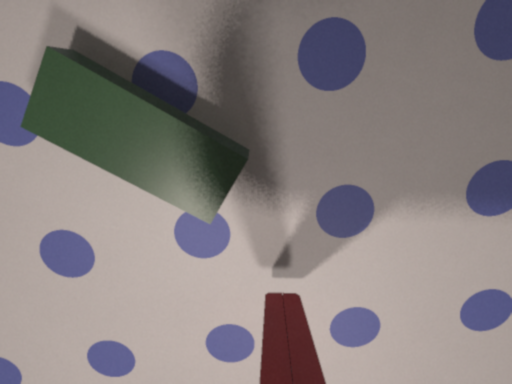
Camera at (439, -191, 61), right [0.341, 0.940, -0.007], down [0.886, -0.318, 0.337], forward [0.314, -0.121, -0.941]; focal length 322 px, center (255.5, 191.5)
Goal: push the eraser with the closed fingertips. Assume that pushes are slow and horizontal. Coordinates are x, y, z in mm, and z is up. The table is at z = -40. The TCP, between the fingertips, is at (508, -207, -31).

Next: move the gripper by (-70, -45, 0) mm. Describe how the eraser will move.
It slides along with almost no turn.
